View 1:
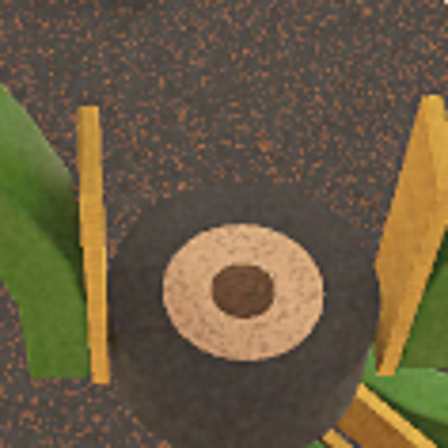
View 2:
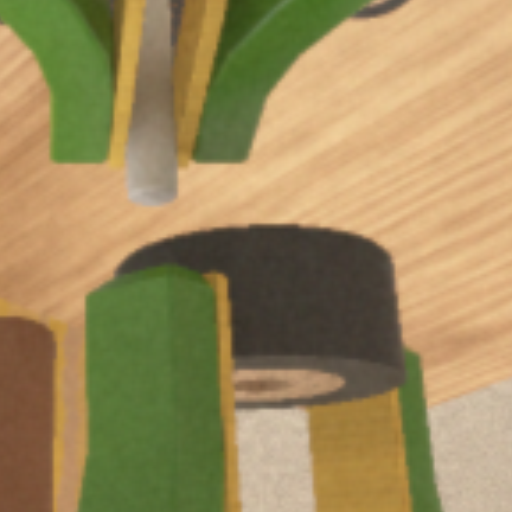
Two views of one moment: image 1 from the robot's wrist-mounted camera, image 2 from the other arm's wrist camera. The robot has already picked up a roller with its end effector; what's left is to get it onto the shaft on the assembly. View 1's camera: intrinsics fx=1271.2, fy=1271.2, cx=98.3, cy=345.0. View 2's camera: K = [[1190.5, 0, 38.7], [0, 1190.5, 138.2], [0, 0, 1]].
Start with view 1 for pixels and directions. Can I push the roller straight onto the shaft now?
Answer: No. Shift the roller 2.7 mm to the right and 11.5 mm away from the viewer. Then guide it straight on.
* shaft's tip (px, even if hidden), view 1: [260, 317]
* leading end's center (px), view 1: [235, 350]
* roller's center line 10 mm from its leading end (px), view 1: [240, 310]
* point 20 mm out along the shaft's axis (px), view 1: [272, 237]
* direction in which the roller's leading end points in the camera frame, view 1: [0.03, 0.50, 0.87]
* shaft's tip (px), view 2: [153, 198]
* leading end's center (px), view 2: [250, 265]
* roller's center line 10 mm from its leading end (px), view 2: [256, 346]
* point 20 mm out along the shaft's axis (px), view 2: [159, 354]
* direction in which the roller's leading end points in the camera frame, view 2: [0.00, -0.92, 0.38]
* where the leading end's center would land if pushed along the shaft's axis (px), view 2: [245, 188]
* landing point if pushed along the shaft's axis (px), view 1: [231, 385]
